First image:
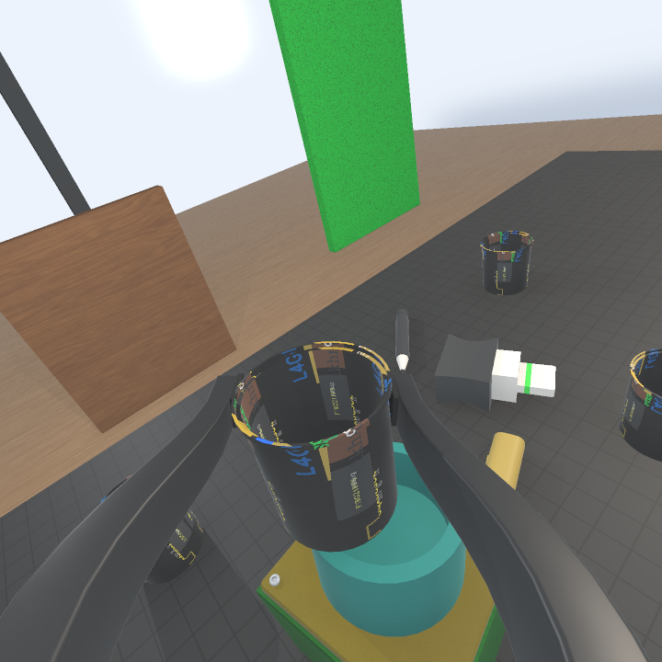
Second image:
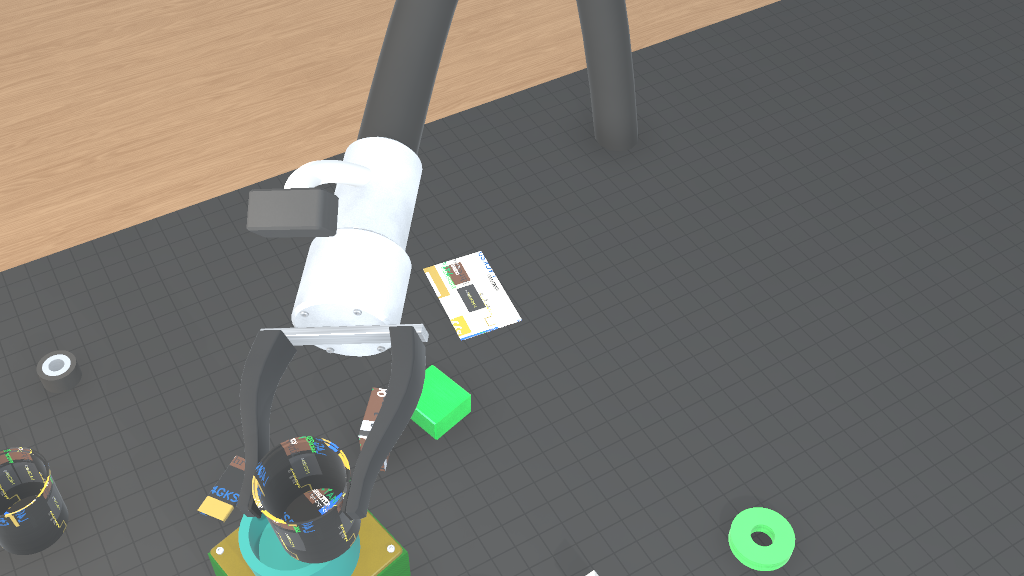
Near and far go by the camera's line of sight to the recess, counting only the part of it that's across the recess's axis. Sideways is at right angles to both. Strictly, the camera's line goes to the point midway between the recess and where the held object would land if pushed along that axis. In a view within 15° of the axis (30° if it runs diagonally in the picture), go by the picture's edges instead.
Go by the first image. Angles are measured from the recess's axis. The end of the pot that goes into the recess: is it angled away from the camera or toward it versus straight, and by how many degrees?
Away from the camera, 2°
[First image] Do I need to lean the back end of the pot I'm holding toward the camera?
No.
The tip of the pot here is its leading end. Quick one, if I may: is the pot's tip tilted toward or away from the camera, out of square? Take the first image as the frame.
Away
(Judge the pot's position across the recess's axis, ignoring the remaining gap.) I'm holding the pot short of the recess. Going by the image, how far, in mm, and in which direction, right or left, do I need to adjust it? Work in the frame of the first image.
18 mm, right
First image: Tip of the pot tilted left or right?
Right
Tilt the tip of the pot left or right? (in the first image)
Left
